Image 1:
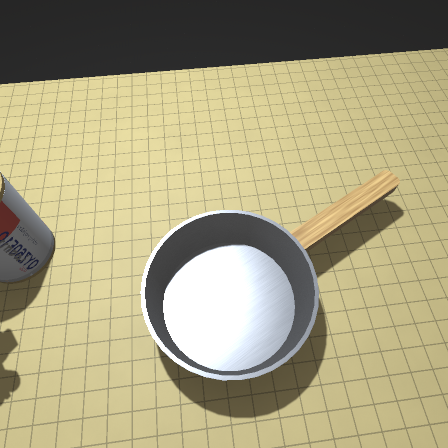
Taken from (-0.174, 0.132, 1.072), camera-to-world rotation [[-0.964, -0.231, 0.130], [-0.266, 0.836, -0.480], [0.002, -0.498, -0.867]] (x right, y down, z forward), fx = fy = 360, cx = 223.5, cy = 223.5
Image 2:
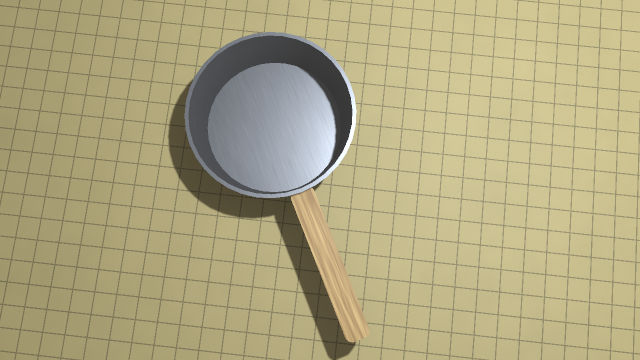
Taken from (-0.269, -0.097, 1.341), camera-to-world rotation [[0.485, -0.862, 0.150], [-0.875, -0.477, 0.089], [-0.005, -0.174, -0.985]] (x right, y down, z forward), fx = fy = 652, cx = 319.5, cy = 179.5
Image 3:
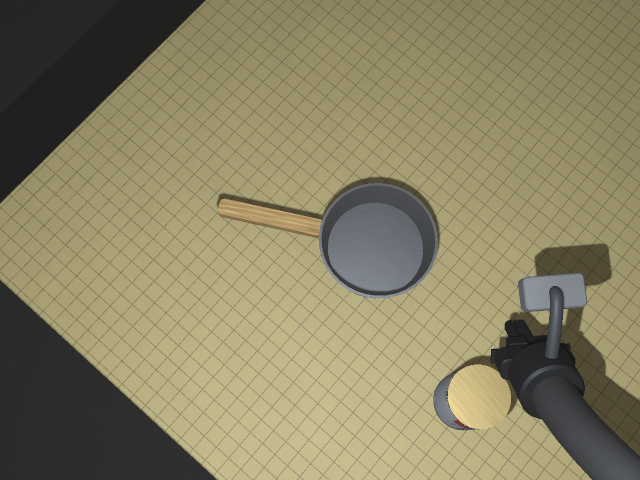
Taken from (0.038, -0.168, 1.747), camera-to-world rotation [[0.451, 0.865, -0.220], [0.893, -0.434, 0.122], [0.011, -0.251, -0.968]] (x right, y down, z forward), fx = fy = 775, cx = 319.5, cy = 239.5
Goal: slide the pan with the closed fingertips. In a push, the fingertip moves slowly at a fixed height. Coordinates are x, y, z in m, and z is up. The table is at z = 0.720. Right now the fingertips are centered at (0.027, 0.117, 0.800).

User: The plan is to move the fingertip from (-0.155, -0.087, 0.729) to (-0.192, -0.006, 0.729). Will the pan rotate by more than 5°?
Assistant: Yes.
